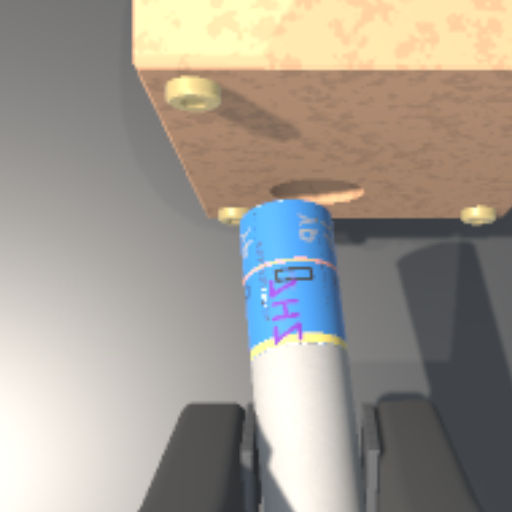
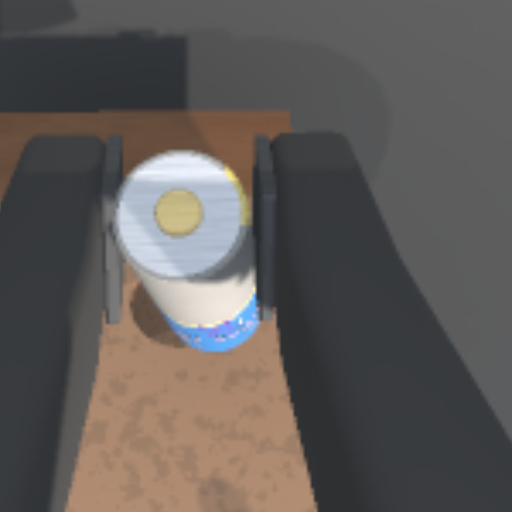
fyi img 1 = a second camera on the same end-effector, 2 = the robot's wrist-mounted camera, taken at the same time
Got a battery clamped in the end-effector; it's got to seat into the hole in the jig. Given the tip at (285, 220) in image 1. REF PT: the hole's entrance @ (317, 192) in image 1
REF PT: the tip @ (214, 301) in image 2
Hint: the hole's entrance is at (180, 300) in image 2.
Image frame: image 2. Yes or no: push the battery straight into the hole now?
No. Tilt the battery's rear end 5° to the right and 15° away from the viewer, pivoting on its tip. Move the battery 5.0 mm to the left and 2.8 mm away from the viewer. Then guide it straight in.
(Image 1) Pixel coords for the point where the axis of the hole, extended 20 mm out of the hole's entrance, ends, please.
(318, 317)
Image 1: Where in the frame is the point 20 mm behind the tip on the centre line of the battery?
(297, 341)
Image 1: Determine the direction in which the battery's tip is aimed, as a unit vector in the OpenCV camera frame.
[-0.11, -0.94, 0.32]
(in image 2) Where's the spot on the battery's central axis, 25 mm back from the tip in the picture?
(199, 265)
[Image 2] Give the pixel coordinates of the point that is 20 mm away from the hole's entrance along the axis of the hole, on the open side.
(178, 234)
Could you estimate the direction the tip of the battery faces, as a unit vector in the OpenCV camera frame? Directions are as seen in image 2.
[0.06, 0.35, 0.93]
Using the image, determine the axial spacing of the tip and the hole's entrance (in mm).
5.3
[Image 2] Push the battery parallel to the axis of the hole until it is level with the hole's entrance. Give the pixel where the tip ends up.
(214, 317)
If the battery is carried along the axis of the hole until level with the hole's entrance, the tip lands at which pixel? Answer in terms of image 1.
(285, 187)
